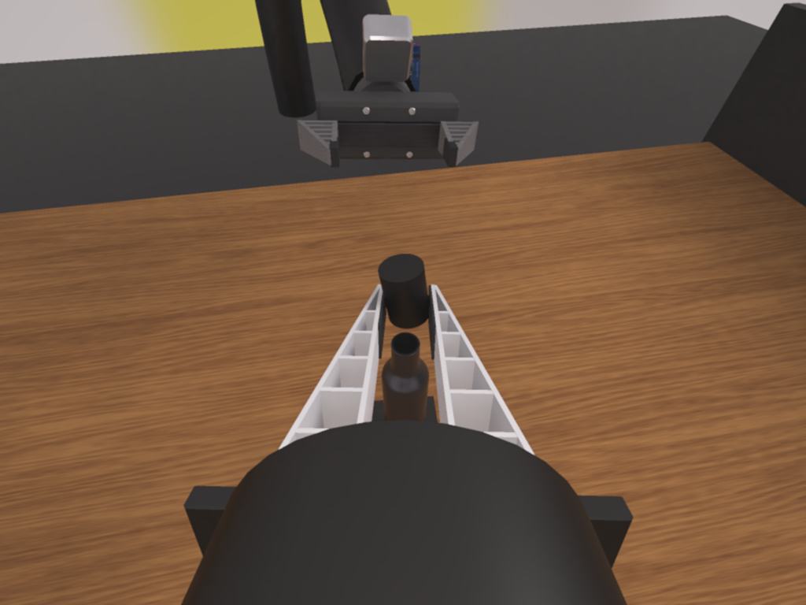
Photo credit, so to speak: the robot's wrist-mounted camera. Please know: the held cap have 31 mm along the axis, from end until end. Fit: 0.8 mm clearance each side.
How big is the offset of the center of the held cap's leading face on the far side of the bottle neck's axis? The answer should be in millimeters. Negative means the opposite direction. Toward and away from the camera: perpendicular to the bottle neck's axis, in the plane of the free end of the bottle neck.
9.8
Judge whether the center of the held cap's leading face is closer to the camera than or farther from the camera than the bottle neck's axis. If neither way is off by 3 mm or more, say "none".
farther
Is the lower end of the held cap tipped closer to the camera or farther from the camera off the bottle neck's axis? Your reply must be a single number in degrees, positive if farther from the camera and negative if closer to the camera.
-6.2
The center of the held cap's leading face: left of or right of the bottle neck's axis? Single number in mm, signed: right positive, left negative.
1.8
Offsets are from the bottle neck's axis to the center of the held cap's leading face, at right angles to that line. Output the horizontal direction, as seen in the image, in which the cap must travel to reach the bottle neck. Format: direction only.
left
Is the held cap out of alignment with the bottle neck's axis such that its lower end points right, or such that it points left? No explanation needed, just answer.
right
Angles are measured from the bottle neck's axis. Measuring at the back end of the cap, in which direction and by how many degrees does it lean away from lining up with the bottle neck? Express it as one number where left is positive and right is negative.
+8.1°
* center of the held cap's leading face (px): (409, 313)
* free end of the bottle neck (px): (405, 343)
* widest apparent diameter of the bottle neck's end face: 29 px
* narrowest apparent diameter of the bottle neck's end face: 24 px
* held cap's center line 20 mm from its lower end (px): (403, 284)
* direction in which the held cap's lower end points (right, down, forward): [0.15, 0.73, 0.66]
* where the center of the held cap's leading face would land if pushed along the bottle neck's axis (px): (409, 328)
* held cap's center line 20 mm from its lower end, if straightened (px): (409, 287)
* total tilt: 10.2 degrees
